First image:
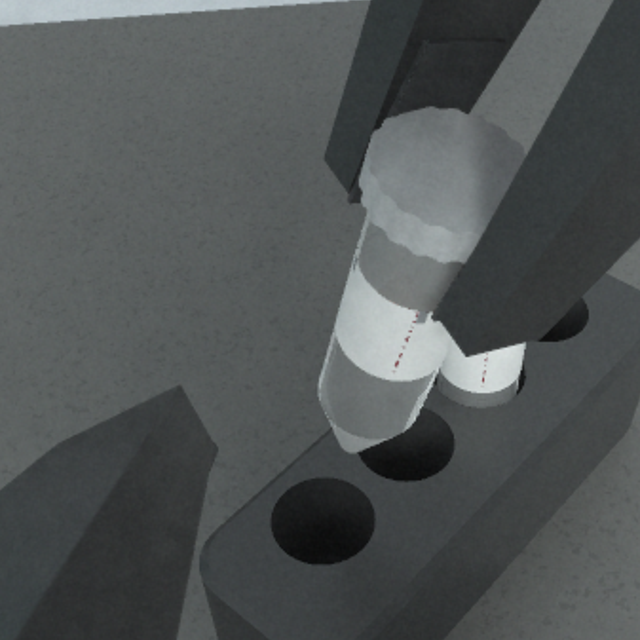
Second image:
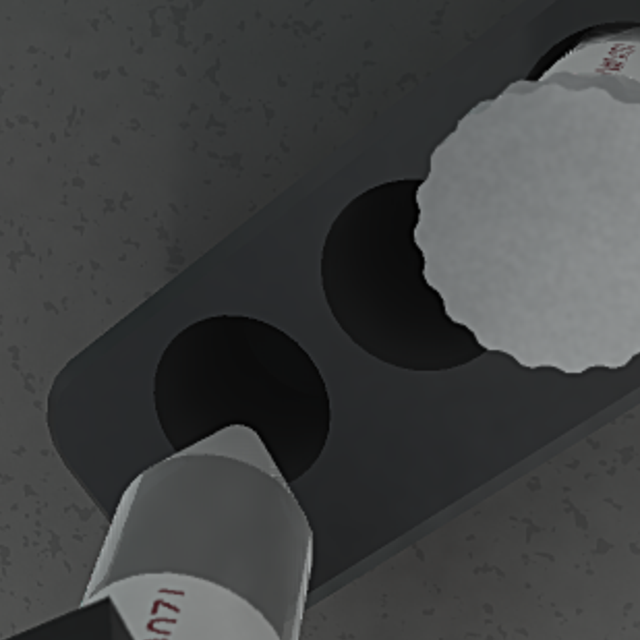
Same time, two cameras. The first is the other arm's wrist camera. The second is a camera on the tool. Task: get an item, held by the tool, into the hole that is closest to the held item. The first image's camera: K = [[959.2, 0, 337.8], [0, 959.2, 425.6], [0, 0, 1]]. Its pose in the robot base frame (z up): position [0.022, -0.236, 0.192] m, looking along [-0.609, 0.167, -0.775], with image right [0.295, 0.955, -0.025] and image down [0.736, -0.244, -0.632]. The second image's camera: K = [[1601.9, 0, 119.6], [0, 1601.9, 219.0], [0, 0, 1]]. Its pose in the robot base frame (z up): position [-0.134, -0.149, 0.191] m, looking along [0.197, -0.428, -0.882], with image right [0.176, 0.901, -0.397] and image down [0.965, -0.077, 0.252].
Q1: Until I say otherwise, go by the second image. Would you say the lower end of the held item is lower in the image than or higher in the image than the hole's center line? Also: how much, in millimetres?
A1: 3.8 mm higher

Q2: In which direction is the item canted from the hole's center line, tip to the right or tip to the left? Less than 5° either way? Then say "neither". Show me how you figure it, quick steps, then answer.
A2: Tip at (239, 444)
20 mm back along its center line: (204, 569)
If it were straight, that would be at (161, 533)
The difference has a component of 42.4 px to the right
At about 11.21 px/mm, that's 42.4 / 11.21 = 3.8 mm
Its rear end leans asin(3.8 / 20) = 11° that way, so its tip points to the left
Final answer: Left

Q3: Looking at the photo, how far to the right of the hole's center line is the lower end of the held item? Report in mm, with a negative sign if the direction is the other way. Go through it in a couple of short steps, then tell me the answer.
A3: Tip at (239, 444), hole at (240, 404)
Gap along the axis ≈ 18.2 mm
Pushed straight in, it lands at (296, 379)
Its miss has a component of 56.0 px to the right
Scale that way ≈ 9.01 px/mm
Offset = 56.0 / 9.01 = 6.2 mm
Final answer: 6.2

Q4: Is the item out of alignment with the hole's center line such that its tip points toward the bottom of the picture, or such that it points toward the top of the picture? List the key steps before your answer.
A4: Tip at (239, 444)
20 mm back along its center line: (204, 569)
If it were straight, that would be at (161, 533)
The difference has a component of 30.5 px toward the bottom of the picture
At about 10.66 px/mm, that's 30.5 / 10.66 = 2.9 mm
Its rear end leans asin(2.9 / 20) = 8° that way, so its tip points toward the top of the picture
Final answer: Up
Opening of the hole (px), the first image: (323, 519)
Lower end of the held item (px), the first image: (351, 442)
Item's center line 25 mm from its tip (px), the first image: (381, 362)
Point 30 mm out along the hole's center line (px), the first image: (316, 420)
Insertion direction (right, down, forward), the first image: [0.03, 0.63, 0.77]
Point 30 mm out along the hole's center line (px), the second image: (131, 520)
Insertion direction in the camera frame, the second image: [0.40, -0.25, 0.88]
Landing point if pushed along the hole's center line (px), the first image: (352, 500)
